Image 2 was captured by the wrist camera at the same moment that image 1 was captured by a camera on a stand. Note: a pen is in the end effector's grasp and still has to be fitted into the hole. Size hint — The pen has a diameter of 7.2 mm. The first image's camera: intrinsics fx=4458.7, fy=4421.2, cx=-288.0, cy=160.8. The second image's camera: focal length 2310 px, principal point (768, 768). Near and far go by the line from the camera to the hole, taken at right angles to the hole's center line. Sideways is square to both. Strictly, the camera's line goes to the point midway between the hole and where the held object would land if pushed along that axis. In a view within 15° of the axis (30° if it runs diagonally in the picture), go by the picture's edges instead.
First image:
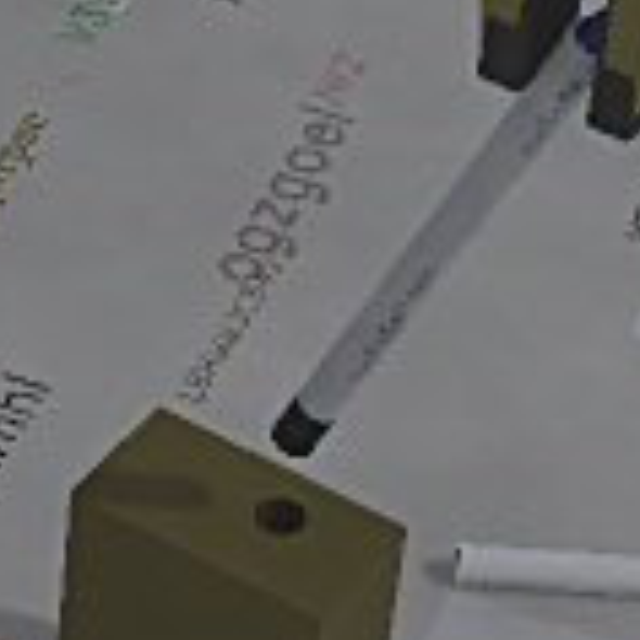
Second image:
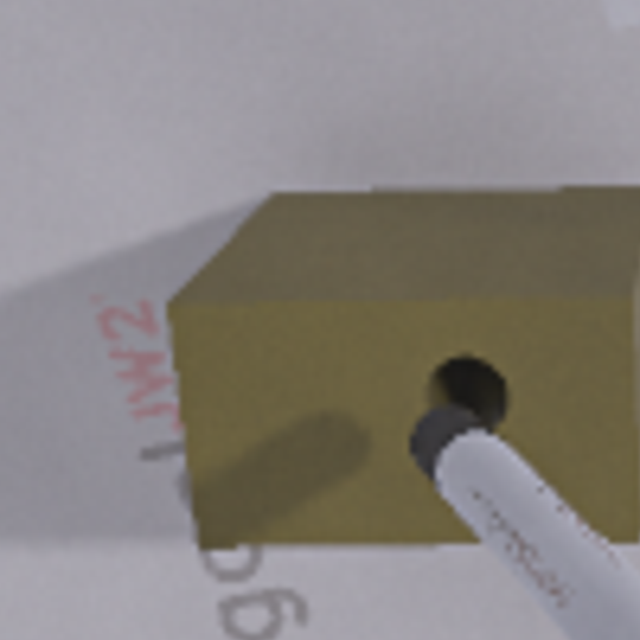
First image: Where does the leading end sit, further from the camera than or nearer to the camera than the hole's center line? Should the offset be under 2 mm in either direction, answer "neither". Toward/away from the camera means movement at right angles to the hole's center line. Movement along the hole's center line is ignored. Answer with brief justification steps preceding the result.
The first image: leading end at (290, 441), hole at (280, 516)
The second image: leading end at (445, 439), hole at (467, 397)
Let g be the gap along the axis, d the offset away from the first image's camera, and s the offset to the right in the first image
s ≈ 0.0 mm
In the first image it looks 11.5 mm out along the axis: 0.72 g + 0.7 d = 11.5
In the second image it looks 4.4 mm out along the axis: 0.3 g - 0.58 d - 0.76 s = 4.4
Solving: g = 15.5 mm, d = 0.4 mm
So: neither
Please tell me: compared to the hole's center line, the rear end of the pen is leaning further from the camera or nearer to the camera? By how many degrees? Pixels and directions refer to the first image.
nearer, 9 degrees
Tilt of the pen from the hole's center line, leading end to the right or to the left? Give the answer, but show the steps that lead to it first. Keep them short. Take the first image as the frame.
Leading end at (290, 441)
50 mm back along its center line: (430, 256)
If it were straight, that would be at (321, 193)
The difference has a component of 115.4 px to the right
At about 7.0 px/mm, that's 115.4 / 7.0 = 16.5 mm
Its rear end leans asin(16.5 / 50) = 19° that way, so its leading end points to the left
So: left
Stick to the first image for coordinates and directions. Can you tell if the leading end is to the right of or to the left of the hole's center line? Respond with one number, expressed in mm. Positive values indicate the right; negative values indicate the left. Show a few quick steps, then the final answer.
Leading end at (290, 441), hole at (280, 516)
Gap along the axis ≈ 15.6 mm
Pushed straight in, it lands at (281, 514)
Its miss has a component of 0.3 px to the right
Scale that way ≈ 6.53 px/mm
Offset = 0.3 / 6.53 = 0.0 mm
So: 0.0
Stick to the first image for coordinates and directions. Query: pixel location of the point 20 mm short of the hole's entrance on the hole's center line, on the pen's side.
(292, 422)
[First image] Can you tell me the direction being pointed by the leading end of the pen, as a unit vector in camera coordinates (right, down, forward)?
[-0.31, 0.58, 0.75]
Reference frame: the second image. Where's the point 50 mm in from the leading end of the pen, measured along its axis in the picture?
(606, 609)
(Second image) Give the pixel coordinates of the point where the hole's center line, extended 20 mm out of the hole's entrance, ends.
(441, 458)
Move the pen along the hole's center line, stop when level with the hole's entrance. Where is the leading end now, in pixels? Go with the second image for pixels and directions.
(465, 393)
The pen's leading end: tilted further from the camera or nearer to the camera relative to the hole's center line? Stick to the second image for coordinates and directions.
further
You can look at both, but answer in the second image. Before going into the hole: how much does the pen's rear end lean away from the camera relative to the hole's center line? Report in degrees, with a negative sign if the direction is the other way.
-11
